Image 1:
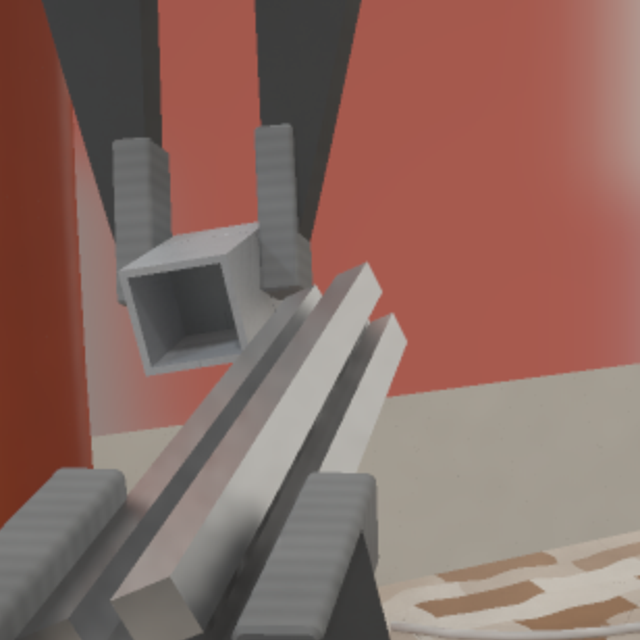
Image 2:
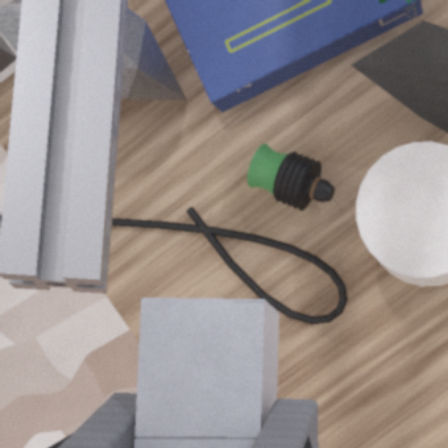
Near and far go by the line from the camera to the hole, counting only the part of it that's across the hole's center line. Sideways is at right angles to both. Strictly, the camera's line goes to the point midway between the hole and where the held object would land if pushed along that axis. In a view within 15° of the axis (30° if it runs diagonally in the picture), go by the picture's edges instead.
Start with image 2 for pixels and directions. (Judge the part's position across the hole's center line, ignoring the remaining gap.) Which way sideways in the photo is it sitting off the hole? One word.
left
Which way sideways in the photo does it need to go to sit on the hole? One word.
right
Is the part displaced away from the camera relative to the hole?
Yes
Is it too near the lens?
No
